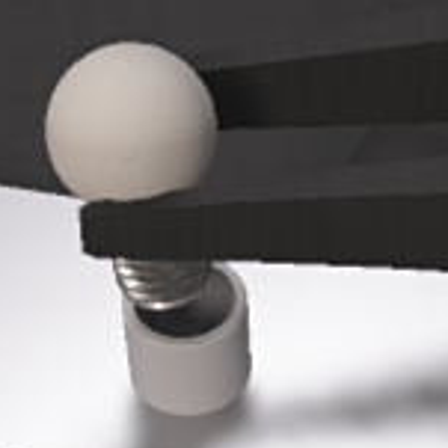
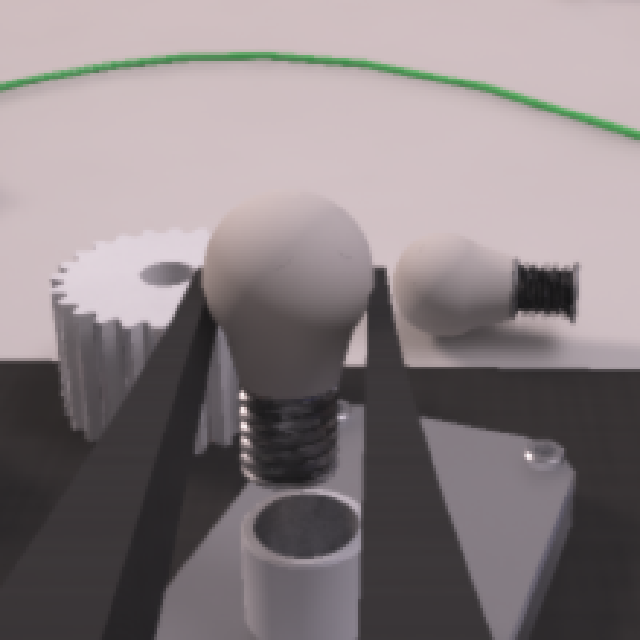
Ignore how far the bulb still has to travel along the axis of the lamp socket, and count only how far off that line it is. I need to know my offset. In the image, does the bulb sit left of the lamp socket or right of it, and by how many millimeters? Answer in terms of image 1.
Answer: Left of it, 2.0 mm
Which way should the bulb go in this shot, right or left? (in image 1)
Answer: It should go right.
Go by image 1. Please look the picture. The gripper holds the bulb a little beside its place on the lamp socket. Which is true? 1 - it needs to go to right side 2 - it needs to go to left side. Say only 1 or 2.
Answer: 1
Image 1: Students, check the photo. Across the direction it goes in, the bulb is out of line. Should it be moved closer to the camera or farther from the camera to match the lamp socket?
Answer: Farther
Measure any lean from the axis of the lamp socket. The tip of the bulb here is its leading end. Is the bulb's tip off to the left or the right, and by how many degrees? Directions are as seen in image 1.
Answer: The right, 5°
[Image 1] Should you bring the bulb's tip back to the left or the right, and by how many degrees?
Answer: The left, 5°
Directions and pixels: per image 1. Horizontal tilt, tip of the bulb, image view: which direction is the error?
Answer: Right
